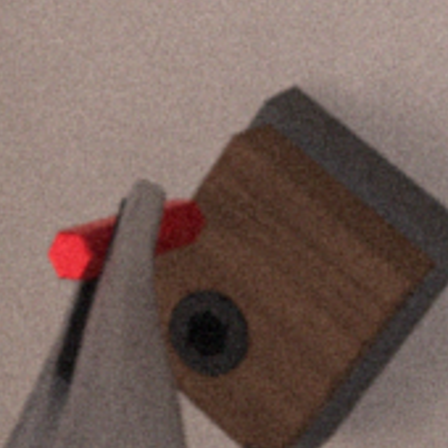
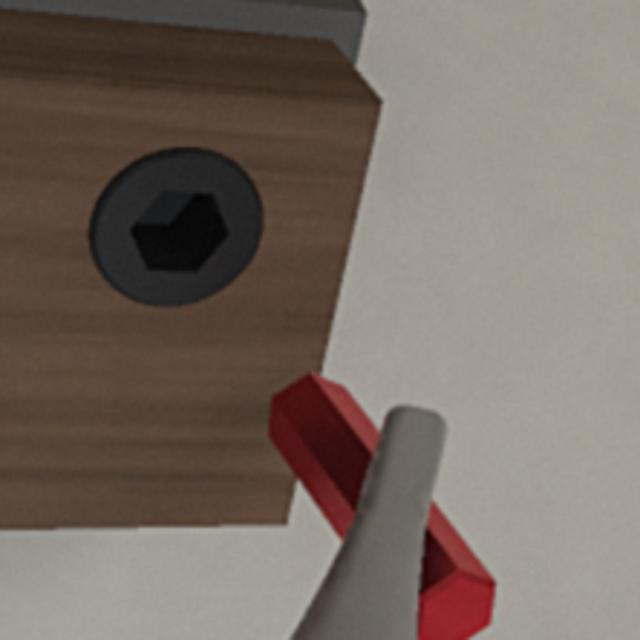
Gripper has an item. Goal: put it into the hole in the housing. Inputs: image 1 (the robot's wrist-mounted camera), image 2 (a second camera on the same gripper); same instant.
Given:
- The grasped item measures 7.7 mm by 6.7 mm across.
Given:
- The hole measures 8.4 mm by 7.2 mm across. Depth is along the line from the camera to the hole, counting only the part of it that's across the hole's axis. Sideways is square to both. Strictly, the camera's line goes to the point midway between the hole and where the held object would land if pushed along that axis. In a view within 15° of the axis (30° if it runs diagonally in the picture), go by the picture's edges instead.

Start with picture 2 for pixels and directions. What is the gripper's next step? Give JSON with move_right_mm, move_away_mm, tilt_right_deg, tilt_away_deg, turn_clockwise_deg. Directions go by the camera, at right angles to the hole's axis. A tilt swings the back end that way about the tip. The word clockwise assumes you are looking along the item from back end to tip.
{"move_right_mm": -1.4, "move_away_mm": -19.3, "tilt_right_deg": -3, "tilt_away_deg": -2, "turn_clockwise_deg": -23}
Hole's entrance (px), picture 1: (206, 334)
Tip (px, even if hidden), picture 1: (186, 219)
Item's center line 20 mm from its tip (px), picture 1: (115, 241)
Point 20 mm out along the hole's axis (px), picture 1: (145, 373)
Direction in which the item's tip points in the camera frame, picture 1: [0.44, -0.05, 0.90]
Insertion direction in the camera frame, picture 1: [0.38, -0.09, 0.92]
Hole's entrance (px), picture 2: (180, 232)
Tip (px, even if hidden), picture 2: (304, 408)
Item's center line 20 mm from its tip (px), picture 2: (396, 533)
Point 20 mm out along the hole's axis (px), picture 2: (248, 349)
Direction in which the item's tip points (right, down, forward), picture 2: [-0.50, -0.43, 0.75]
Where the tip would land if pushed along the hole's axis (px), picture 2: (294, 391)
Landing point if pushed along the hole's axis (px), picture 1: (195, 216)
